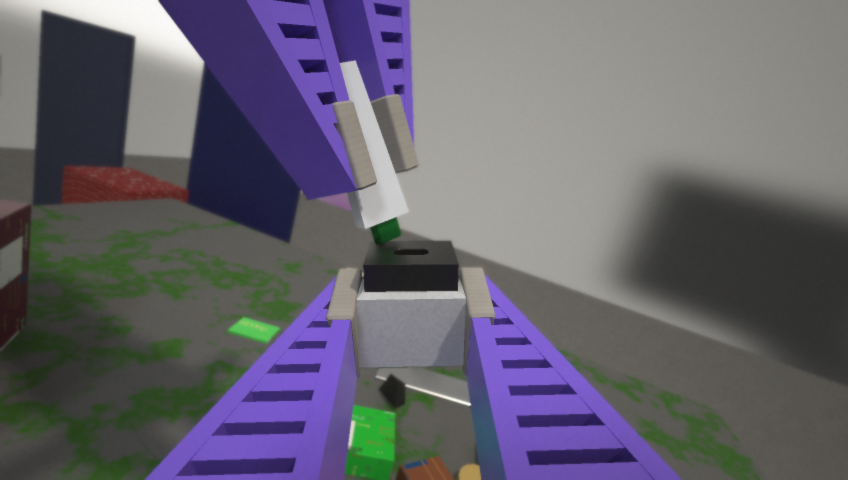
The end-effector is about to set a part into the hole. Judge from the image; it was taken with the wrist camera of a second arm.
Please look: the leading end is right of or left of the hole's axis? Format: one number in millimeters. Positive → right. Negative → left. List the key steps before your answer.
Leading end at (388, 239), hole at (411, 251)
Gap along the axis ≈ 0.9 mm
Pushed straight in, it lands at (388, 243)
Its miss has a component of 22.1 px left
Scale that way ≈ 4.43 px/mm
Offset = 22.1 / 4.43 = 5.0 mm
Final answer: -5.0
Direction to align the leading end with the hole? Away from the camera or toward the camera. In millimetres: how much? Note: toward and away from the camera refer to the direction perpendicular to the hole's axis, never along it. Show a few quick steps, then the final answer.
Leading end at (388, 239), hole at (411, 251)
Gap along the axis ≈ 0.9 mm
Pushed straight in, it lands at (388, 243)
Its miss has a component of 9.0 px away from the camera
Scale that way ≈ 1.45 px/mm
Offset = 9.0 / 1.45 = 6.2 mm
Final answer: toward, 6.2 mm
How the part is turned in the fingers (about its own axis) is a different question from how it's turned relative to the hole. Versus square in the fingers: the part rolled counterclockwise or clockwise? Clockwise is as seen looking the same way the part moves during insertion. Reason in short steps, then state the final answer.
Across its leading end, its midline runs from (376, 244) to (401, 234)
Square in the fingers, that would run from (379, 244) to (397, 234)
So it's rolled about 25° clockwise
Final answer: clockwise
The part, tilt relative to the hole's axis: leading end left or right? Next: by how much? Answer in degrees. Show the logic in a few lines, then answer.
Leading end at (388, 239)
10 mm back along its center line: (376, 198)
If it were straight, that would be at (387, 197)
The difference has a component of 11.7 px left
At about 4.47 px/mm, that's 11.7 / 4.47 = 2.6 mm
Its back end leans asin(2.6 / 10) = 15° that way, so its leading end points right
Final answer: right, 15 deg
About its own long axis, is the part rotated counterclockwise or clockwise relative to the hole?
counterclockwise
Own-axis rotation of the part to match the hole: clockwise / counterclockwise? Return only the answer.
clockwise
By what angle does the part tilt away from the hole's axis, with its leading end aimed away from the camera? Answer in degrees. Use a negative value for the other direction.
-4
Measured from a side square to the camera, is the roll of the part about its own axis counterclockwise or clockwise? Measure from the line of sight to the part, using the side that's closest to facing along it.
counterclockwise
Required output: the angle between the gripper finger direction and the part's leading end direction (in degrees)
0 deg
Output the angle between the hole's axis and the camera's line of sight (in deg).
70 deg
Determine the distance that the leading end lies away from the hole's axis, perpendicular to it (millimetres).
8.0 mm
